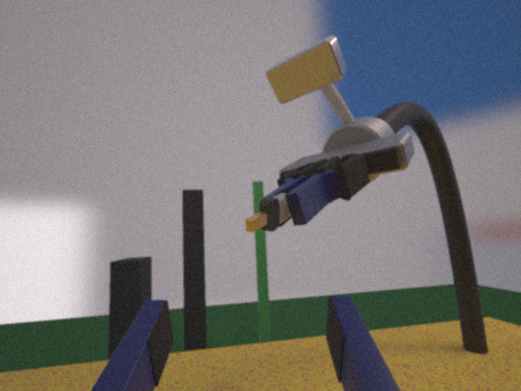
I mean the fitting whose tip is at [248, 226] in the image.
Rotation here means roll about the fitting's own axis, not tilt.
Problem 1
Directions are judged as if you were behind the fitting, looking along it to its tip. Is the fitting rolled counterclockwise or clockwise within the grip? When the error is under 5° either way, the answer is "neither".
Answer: counterclockwise
